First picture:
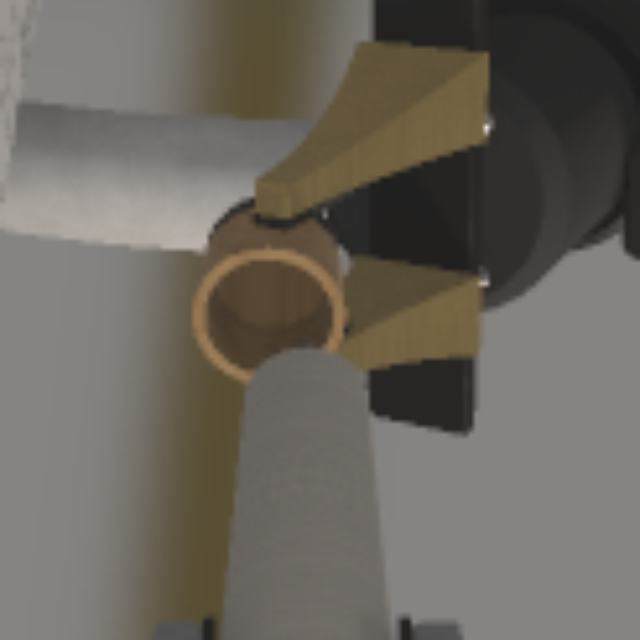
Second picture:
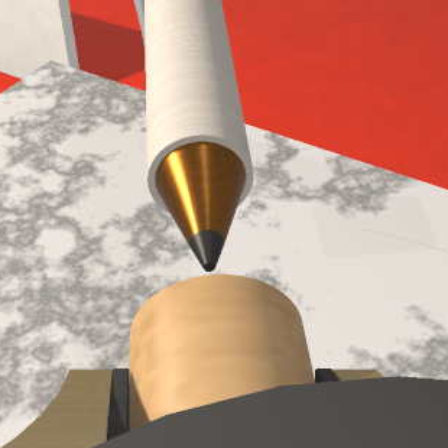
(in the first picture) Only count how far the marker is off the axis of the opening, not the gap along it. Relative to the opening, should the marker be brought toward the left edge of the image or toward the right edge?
It should be brought toward the left edge.
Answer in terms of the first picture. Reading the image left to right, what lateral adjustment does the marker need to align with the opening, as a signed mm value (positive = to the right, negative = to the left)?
-6.2 mm
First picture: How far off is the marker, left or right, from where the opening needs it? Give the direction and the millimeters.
6.2 mm right
